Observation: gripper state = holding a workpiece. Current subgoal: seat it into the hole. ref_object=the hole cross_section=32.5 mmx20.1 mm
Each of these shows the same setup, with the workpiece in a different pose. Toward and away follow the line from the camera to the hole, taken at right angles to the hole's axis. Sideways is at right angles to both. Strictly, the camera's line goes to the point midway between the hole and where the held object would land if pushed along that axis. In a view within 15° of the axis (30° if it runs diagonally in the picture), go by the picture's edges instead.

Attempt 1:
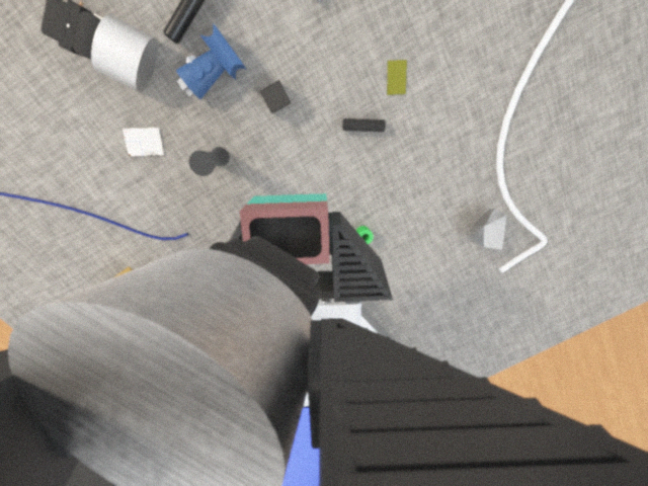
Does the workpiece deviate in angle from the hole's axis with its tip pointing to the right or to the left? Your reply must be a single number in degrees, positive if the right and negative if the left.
10
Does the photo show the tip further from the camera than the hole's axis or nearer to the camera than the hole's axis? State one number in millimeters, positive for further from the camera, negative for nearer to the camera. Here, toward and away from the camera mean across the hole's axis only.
3.4
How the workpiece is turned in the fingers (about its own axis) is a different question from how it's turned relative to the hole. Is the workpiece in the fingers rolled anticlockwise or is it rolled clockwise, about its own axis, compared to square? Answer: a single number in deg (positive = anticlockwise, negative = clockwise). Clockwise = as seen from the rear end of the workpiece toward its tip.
-32
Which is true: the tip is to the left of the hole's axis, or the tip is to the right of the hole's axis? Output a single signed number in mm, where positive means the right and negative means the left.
1.0
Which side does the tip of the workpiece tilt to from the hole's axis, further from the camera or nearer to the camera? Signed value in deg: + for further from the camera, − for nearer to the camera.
6

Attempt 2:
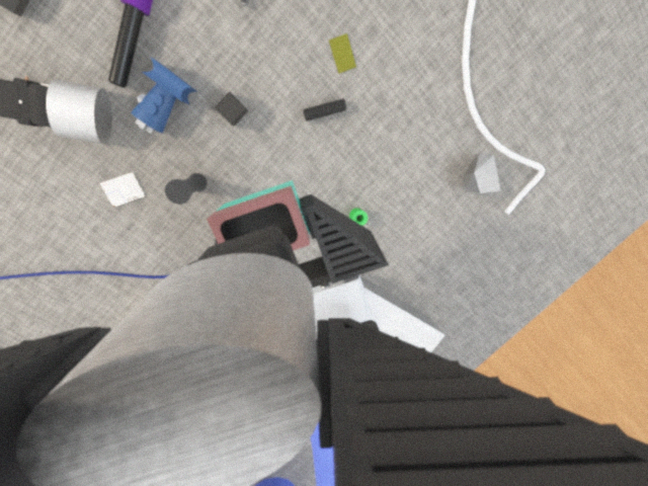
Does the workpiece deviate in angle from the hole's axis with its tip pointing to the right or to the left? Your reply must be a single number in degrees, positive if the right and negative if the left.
0
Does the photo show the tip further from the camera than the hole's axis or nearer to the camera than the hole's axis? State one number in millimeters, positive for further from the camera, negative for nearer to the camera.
0.4
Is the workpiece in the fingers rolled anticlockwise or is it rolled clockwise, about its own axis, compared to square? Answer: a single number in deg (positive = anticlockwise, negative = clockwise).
16
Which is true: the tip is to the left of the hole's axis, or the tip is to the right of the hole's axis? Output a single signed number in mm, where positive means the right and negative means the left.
0.4
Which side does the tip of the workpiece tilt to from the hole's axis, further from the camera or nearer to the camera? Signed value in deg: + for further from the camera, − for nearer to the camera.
0

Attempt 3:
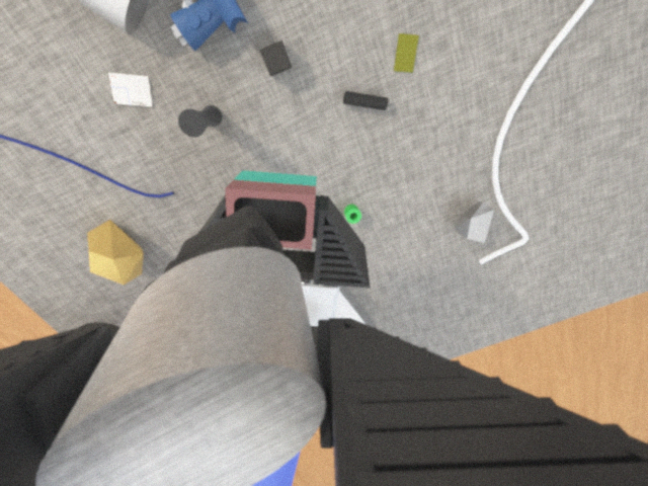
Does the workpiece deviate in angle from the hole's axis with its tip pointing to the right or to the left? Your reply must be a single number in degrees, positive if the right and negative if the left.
-9
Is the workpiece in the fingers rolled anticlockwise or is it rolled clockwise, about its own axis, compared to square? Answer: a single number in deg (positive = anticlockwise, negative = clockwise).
26
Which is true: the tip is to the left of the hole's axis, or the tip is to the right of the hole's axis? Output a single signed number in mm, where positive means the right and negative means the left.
-10.7

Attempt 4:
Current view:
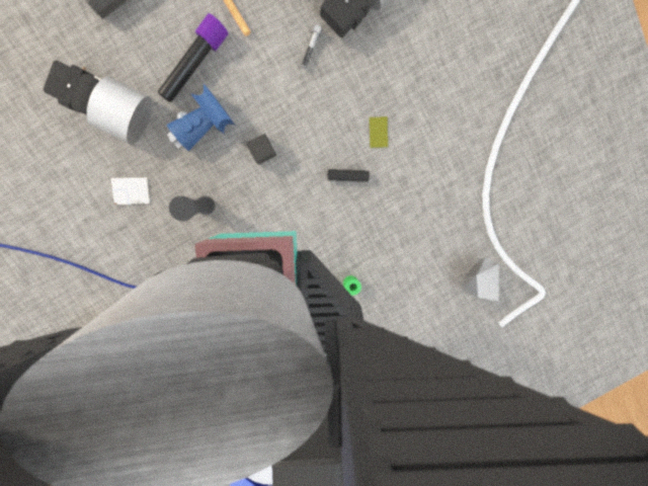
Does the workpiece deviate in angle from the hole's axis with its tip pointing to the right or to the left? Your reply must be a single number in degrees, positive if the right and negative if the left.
-10
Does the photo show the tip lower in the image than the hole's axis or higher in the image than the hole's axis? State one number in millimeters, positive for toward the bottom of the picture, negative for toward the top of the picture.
-2.5
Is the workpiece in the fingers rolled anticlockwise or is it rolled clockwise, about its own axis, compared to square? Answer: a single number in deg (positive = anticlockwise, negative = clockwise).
0
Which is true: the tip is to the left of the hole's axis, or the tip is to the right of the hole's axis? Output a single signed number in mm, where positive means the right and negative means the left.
-1.5
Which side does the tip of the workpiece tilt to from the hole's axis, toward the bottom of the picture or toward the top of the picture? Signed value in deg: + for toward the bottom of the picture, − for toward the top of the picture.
0

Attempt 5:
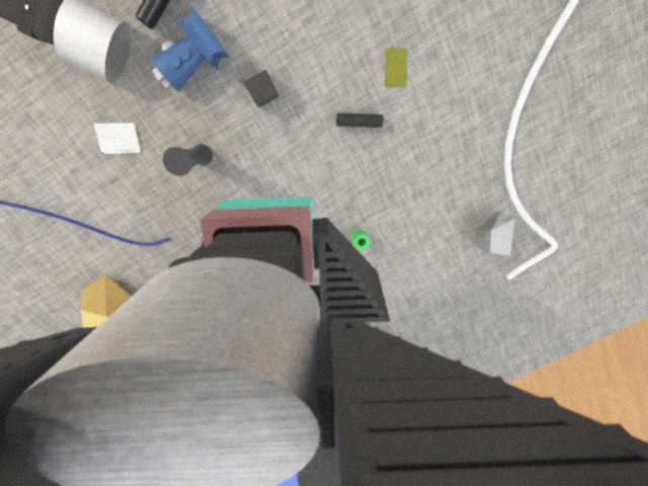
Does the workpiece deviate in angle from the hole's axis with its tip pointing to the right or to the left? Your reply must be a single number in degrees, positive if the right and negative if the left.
0
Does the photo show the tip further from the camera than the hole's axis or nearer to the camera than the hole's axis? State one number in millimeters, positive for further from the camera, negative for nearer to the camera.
0.0
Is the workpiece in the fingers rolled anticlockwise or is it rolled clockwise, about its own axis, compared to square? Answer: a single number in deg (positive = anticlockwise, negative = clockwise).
0
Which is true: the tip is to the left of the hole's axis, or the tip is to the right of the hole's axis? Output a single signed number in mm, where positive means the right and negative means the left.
0.0
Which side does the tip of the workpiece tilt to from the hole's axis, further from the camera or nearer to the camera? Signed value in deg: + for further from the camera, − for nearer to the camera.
0

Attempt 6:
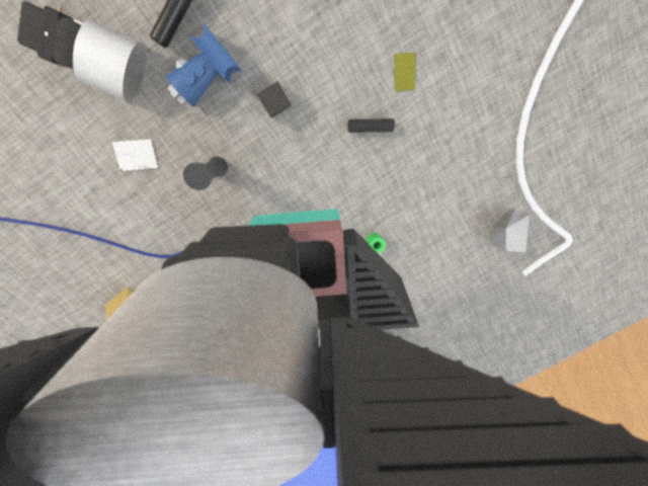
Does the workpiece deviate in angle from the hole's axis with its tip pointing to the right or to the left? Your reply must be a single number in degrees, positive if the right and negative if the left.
-3
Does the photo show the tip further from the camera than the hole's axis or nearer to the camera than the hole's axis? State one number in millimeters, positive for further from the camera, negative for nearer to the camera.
-3.8
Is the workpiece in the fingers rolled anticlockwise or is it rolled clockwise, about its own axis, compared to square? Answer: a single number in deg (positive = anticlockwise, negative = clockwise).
0
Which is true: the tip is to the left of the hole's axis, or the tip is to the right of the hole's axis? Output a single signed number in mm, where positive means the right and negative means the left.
-17.7
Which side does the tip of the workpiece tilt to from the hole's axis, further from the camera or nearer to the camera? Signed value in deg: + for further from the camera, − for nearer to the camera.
-2

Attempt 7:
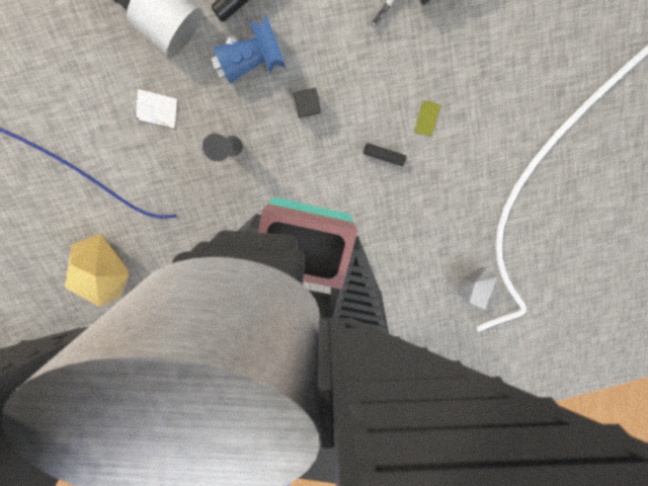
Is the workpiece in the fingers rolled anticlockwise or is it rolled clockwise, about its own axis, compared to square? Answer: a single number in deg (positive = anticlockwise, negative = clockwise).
-7
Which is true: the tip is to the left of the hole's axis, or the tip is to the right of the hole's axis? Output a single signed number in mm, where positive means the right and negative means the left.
-16.5
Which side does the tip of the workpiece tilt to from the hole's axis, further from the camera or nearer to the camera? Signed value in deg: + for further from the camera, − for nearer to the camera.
-3

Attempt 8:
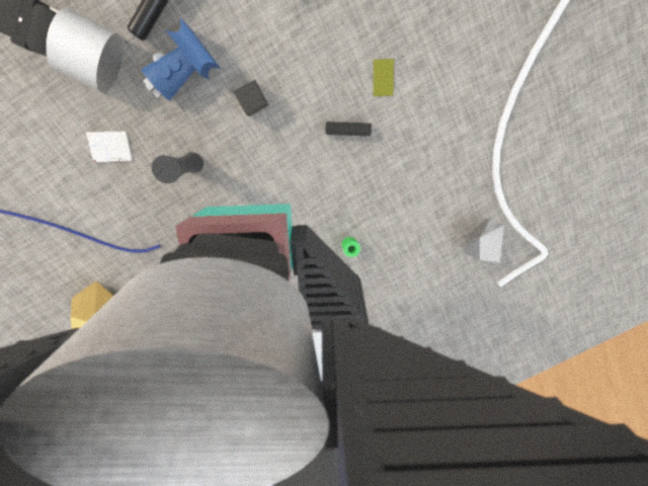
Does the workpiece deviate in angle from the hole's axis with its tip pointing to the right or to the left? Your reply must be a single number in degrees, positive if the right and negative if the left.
-7
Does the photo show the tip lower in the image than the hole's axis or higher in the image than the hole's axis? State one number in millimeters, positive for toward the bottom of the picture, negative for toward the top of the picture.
-1.2
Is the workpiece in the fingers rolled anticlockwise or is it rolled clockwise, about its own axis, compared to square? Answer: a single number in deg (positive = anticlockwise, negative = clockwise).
-12
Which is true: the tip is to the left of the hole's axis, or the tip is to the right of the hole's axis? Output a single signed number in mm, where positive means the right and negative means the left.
2.2
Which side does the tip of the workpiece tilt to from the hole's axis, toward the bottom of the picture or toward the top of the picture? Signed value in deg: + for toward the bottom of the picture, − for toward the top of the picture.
0
